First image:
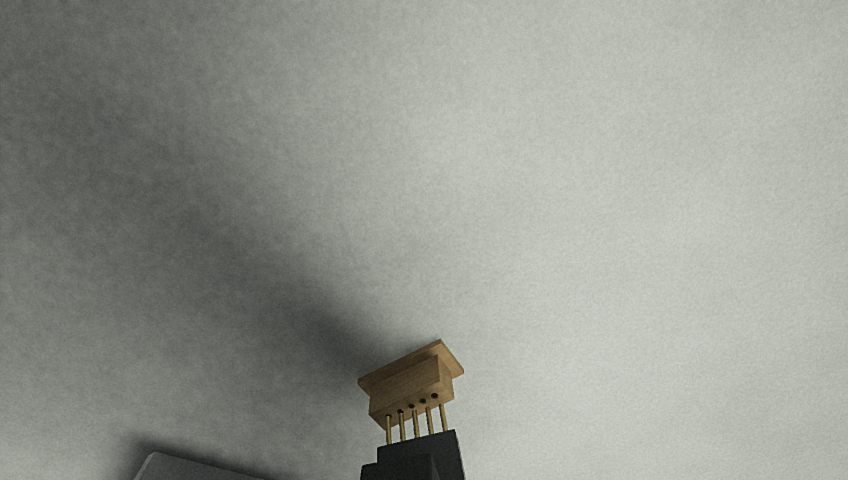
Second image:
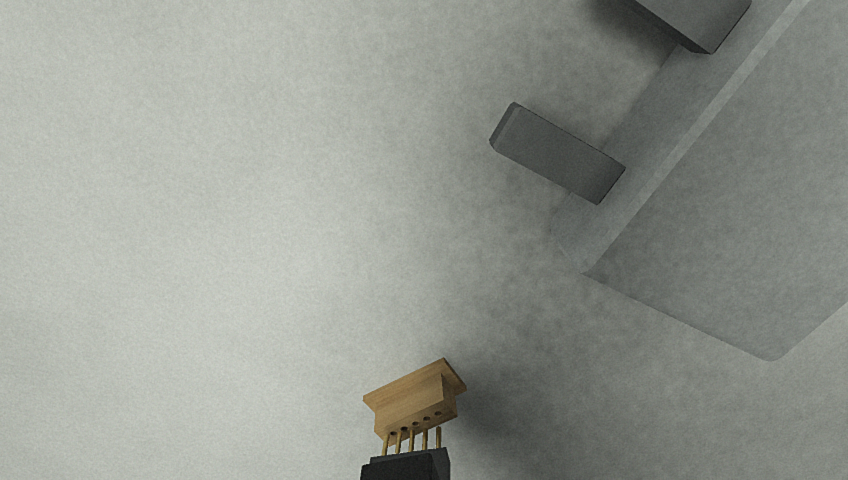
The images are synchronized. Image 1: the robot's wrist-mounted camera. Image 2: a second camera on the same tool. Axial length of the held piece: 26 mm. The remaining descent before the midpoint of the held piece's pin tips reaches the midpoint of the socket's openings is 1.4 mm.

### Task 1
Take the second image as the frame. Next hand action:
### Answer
Tilt the held piece's rear end 5° right and 7° away from the camera, pivoting on its tip. Turn it 18° counterclockwise, as seen from its rear end. Move the held piece 1 mm right. Then slide it straight in.
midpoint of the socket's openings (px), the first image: (411, 406)
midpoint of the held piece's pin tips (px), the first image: (414, 411)
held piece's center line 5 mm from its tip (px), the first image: (417, 437)
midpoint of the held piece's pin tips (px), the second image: (412, 431)
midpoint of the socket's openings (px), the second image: (415, 424)
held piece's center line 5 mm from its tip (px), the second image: (410, 453)
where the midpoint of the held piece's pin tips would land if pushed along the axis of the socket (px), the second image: (412, 425)
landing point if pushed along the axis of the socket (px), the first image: (414, 405)
